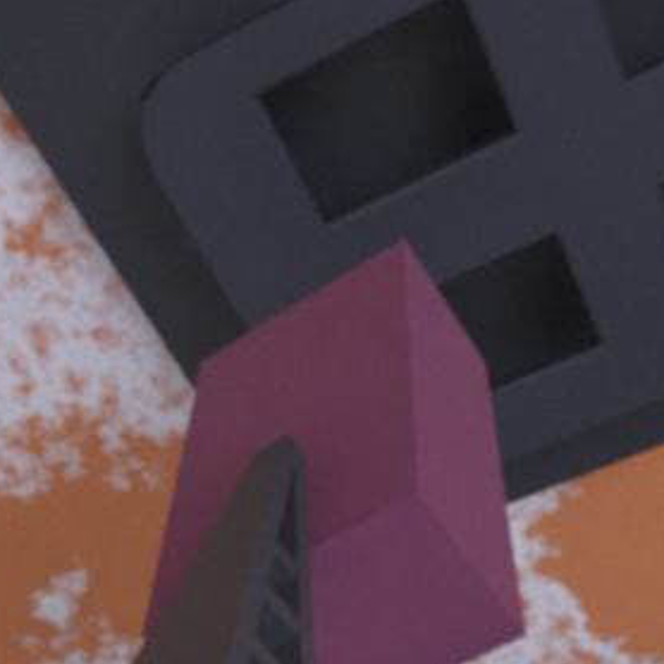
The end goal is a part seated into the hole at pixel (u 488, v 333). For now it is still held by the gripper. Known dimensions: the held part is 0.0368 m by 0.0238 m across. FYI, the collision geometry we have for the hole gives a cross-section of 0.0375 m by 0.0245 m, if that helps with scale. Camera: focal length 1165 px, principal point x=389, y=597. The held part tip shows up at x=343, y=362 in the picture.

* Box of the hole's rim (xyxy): [372, 236, 602, 420]
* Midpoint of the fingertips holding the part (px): x=344, y=531
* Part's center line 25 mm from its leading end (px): x=340, y=452
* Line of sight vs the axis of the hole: 26°
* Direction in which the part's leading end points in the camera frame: [-0.01, -0.65, 0.76]
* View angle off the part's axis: 29°
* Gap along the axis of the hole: 0.0424 m
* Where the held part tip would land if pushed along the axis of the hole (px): x=349, y=253
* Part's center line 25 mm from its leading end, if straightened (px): x=338, y=447
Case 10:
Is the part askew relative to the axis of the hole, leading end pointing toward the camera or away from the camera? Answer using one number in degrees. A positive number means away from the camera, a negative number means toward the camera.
-2
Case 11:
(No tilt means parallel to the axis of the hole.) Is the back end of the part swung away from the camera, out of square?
Yes
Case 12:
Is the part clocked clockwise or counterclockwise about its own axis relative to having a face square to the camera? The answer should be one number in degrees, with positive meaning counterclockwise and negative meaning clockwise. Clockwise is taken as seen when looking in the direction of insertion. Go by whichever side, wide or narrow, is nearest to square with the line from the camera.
35
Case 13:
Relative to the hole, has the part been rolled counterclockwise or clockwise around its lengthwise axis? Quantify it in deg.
7° counterclockwise
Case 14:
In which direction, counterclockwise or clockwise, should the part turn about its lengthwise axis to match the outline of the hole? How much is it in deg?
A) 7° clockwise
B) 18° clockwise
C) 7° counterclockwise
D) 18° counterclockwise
A
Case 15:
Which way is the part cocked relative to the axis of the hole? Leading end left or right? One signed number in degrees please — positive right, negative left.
0
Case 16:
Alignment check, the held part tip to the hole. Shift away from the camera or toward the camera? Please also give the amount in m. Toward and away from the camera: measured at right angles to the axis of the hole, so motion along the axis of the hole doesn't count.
0.0178 m away
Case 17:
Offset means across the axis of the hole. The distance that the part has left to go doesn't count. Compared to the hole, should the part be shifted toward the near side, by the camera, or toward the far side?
Toward the far side, 17.8 mm.
